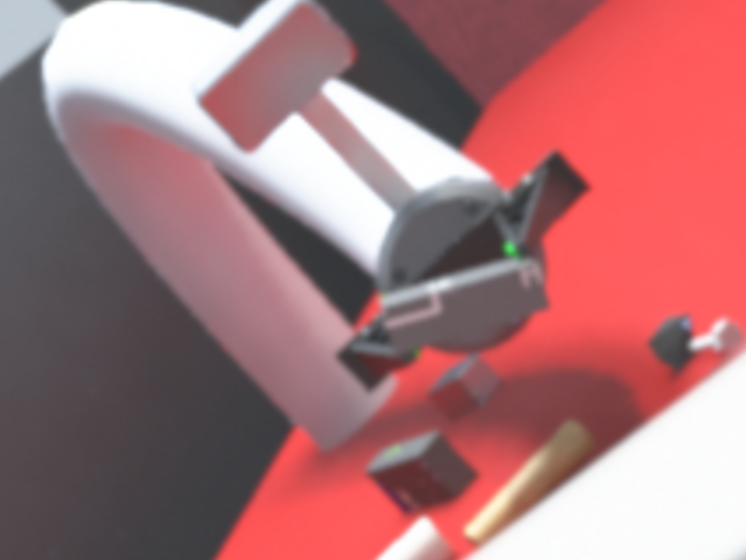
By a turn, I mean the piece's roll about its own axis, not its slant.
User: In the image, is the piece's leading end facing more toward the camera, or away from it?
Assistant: Toward
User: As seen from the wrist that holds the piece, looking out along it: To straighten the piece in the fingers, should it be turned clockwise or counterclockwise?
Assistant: Clockwise
